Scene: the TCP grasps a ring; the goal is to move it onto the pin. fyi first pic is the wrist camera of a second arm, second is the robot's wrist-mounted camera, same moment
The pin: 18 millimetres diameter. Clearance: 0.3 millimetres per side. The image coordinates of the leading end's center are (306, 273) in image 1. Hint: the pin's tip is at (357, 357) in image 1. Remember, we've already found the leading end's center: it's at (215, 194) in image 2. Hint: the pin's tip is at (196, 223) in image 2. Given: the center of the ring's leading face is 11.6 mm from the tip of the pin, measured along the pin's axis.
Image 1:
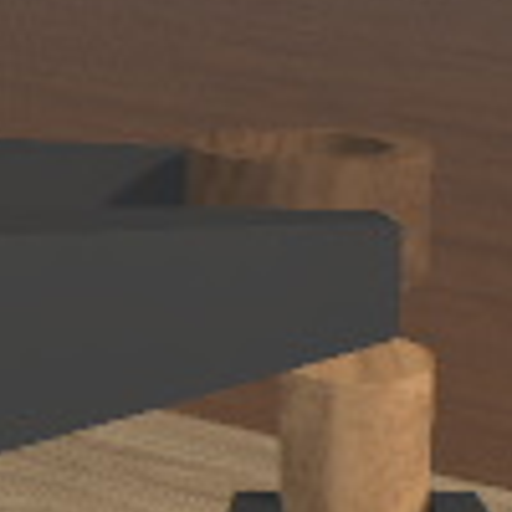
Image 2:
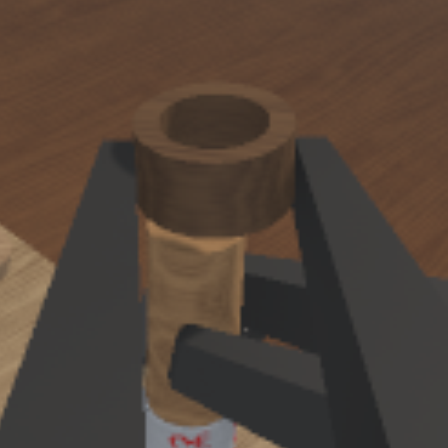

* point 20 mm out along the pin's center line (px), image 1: (361, 190)
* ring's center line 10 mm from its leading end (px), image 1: (308, 185)
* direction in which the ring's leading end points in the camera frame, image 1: [-0.01, 0.97, 0.23]
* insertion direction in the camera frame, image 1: [0.00, 0.96, 0.28]
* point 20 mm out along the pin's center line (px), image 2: (199, 129)
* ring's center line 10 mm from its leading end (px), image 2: (214, 144)
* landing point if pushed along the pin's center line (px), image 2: (213, 248)
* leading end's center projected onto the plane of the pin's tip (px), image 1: (304, 371)
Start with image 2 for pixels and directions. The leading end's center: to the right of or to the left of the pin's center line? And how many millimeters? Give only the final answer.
3.1 mm right
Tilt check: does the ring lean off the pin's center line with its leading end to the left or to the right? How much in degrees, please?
2.6 deg right
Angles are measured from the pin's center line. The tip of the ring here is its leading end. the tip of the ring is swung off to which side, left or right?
right
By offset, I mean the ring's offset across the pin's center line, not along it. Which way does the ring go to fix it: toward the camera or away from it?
Away from the camera, 7.4 mm.
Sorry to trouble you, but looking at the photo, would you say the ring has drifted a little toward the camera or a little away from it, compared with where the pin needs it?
toward
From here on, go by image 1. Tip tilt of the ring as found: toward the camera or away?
As found, the tip is tilted 3.0° toward the camera.
